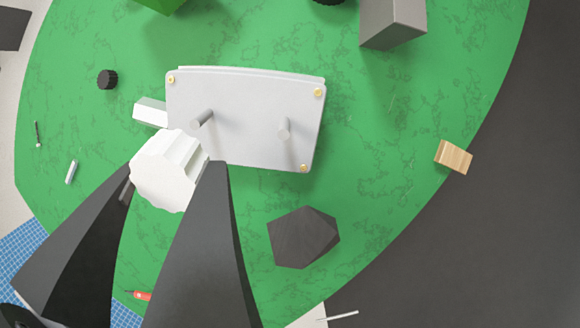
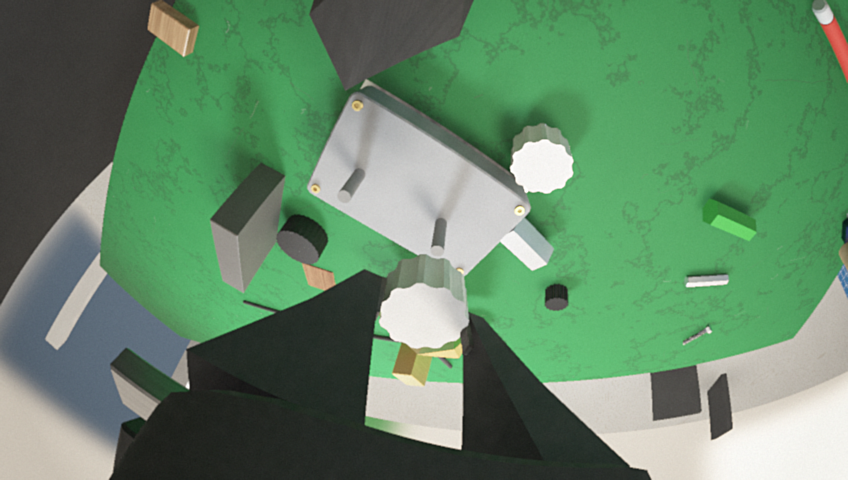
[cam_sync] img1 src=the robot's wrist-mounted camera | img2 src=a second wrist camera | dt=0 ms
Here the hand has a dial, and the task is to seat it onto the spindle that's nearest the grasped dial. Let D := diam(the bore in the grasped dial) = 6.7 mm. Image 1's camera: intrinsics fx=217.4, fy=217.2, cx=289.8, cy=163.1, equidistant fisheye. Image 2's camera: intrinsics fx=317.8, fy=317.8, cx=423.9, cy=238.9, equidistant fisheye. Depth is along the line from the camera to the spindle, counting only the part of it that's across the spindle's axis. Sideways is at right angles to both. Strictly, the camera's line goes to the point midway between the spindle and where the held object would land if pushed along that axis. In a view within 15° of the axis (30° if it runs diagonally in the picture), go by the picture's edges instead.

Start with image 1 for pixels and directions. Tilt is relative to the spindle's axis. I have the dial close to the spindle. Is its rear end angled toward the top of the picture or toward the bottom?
Bottom
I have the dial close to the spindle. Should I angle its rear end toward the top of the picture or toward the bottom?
Top
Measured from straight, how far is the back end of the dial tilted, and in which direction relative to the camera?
5.0°, away from the camera
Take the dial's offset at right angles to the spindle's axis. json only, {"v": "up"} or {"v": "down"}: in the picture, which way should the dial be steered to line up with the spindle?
{"v": "up"}
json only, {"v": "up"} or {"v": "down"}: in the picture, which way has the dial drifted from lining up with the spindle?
{"v": "down"}
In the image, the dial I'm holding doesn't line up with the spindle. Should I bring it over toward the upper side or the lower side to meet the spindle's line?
upper
